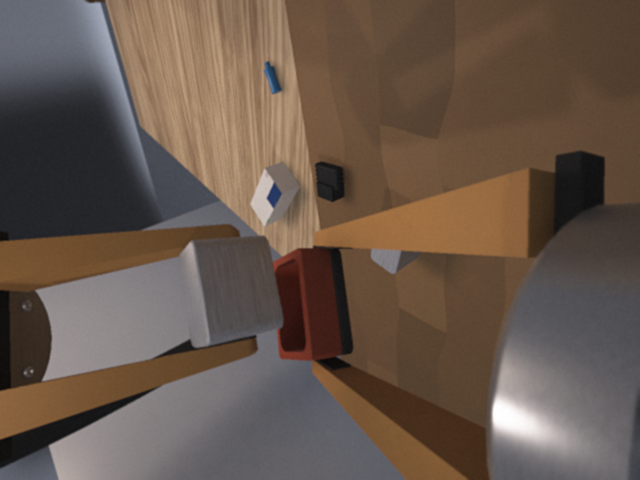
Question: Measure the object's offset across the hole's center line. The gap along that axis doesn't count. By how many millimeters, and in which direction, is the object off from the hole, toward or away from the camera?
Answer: 6.0 mm toward the camera

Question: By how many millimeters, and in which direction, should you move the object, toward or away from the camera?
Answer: 6.0 mm away from the camera

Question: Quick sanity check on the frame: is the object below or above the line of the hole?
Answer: Above

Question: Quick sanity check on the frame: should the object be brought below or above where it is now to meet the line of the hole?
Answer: Below

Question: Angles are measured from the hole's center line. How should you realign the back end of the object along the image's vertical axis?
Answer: Tilt it up

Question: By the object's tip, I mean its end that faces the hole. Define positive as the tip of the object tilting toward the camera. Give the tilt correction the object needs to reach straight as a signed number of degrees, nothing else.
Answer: 4

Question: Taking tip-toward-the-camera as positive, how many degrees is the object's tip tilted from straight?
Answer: -4 degrees

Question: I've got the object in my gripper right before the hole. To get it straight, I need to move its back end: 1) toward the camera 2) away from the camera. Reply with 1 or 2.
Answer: 2
